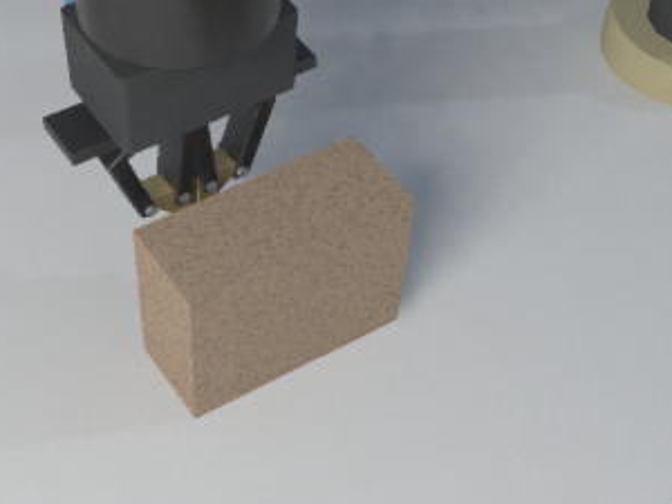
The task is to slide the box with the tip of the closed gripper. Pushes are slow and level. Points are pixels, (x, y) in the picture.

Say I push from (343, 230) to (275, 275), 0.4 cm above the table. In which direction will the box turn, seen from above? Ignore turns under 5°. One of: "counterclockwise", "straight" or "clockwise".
straight
